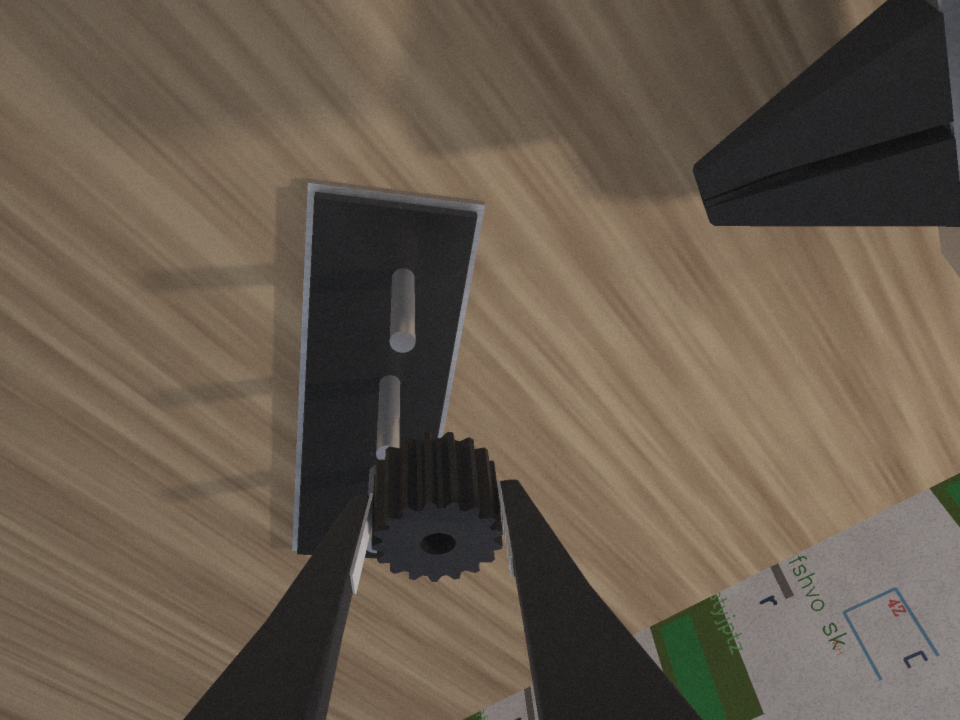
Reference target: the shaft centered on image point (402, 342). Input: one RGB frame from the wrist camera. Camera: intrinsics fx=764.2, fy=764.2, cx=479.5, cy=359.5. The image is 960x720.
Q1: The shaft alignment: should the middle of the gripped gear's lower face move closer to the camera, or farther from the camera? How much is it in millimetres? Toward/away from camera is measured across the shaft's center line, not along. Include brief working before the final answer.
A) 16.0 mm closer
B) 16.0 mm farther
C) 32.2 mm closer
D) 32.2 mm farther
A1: Leading end at [435, 473], shaft at [402, 342]
Gap along the axis ≈ 39.1 mm
Pushed straight on, it lands at [431, 384]
Its miss has a component of 43.3 px farther from the camera
Scale that way ≈ 2.7 px/mm
Offset = 43.3 / 2.7 = 16.0 mm
So: A
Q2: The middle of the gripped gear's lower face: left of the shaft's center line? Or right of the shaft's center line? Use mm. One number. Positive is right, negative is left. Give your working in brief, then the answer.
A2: Leading end at [435, 473], shaft at [402, 342]
Gap along the axis ≈ 39.1 mm
Pushed straight on, it lands at [431, 384]
Its miss has a component of 28.4 px right
Scale that way ≈ 3.32 px/mm
Offset = 28.4 / 3.32 = 8.6 mm
So: 8.6
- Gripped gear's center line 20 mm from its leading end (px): [437, 535]
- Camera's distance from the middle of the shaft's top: 22.7 cm
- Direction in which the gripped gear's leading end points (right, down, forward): [-0.08, -0.65, 0.76]
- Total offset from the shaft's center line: 18.2 mm
